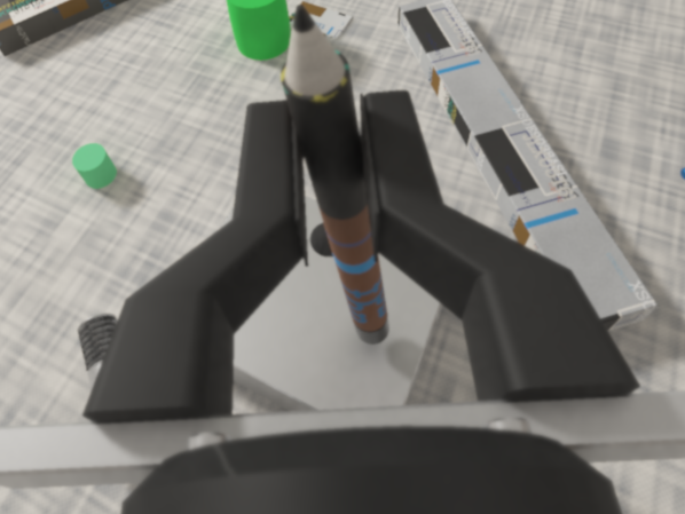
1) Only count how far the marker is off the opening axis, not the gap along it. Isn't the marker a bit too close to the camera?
Yes
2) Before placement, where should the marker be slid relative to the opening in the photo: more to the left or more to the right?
It should be slid more to the left.
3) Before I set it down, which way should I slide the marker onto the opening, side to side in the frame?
Left
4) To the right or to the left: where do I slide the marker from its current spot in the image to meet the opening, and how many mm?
To the left, 13.6 mm
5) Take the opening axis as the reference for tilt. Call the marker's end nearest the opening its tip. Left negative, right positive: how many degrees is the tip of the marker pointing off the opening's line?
4.5°
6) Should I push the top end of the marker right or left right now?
Right
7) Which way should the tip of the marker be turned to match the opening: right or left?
Left
